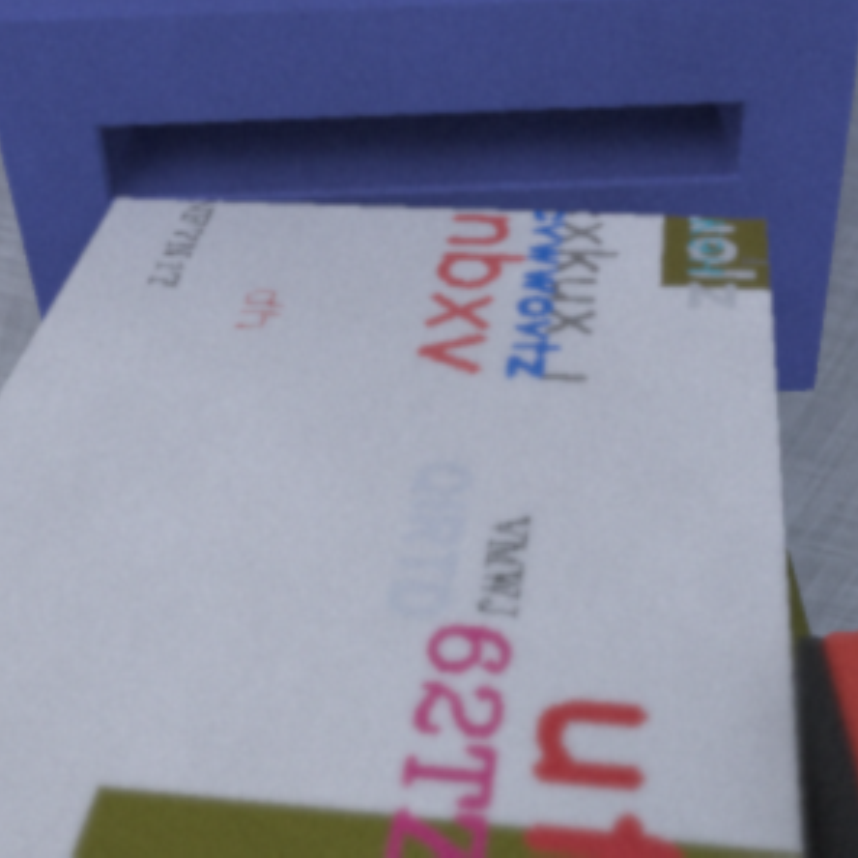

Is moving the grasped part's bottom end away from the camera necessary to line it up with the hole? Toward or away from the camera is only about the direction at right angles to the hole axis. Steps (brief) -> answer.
Leading end at [434, 229], hole at [423, 153]
Gap along the axis ≈ 11.1 mm
Pushed straight in, it lands at [434, 172]
Its miss has a component of 19.2 px away from the camera
Scale that way ≈ 7.29 px/mm
Offset = 19.2 / 7.29 = 2.6 mm
Answer: No
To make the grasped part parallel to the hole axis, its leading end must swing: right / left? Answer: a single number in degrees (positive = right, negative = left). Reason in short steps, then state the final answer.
Leading end at [434, 229]
50 mm back along its center line: [337, 590]
If it were straight, that would be at [438, 598]
The difference has a component of 100.7 px left
At about 12.49 px/mm, that's 100.7 / 12.49 = 8.1 mm
Its back end leans asin(8.1 / 50) = 9° that way, so its leading end points right
Answer: -9
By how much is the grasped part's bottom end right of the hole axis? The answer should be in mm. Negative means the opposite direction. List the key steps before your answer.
Leading end at [434, 229], hole at [423, 153]
Gap along the axis ≈ 11.1 mm
Pushed straight in, it lands at [434, 172]
Its miss has a component of 10.5 px right
Scale that way ≈ 8.75 px/mm
Offset = 10.5 / 8.75 = 1.2 mm
Answer: +1.2
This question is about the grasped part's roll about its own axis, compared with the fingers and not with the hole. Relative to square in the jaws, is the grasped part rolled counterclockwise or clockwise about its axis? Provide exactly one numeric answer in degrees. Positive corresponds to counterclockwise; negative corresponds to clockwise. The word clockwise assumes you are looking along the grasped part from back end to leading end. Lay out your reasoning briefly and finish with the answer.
Across its leading end, its midline runs from [131, 219] to [759, 240]
Square in the fingers, that would run from [129, 212] to [758, 248]
So it's rolled about 2° counterclockwise
Answer: +2
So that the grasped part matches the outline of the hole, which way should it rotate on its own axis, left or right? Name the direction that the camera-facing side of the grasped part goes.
Right
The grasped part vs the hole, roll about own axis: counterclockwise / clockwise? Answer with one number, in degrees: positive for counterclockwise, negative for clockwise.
+2
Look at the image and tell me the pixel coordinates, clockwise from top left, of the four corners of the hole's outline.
[98, 129], [745, 104], [739, 177], [112, 200]
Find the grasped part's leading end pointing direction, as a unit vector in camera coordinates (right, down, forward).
[0.14, -0.53, 0.83]
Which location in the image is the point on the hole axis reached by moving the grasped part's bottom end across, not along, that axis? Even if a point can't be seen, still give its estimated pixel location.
[423, 209]
